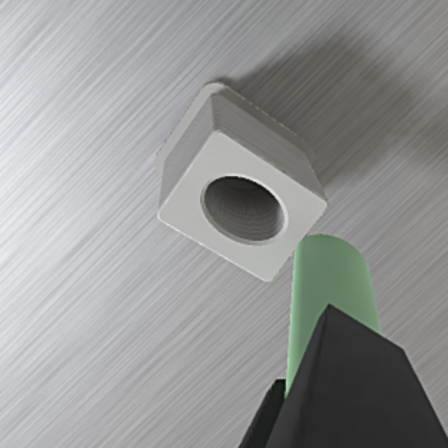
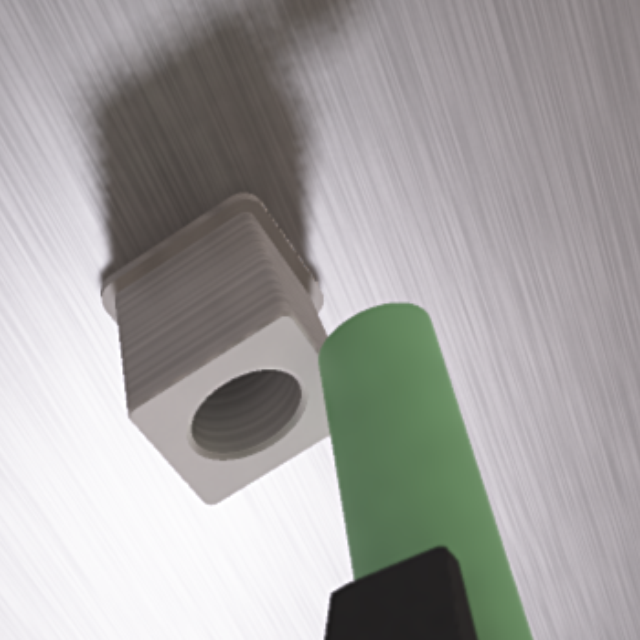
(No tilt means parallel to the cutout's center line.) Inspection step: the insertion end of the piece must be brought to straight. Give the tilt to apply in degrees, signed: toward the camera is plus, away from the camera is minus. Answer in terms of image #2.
-4°

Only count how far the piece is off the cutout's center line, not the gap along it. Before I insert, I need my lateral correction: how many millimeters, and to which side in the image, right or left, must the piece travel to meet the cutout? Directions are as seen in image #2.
18.5 mm, left

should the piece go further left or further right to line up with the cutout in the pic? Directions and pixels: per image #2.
further left

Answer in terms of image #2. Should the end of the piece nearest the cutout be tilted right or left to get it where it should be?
left

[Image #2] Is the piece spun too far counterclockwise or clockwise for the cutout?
Counterclockwise

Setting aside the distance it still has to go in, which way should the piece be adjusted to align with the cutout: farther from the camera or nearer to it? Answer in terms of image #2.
Farther

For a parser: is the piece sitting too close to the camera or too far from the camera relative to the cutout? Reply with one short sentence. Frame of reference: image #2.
It is too close to the camera.

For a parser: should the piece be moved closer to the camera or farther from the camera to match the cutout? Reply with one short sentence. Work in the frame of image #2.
It should be moved farther from the camera.
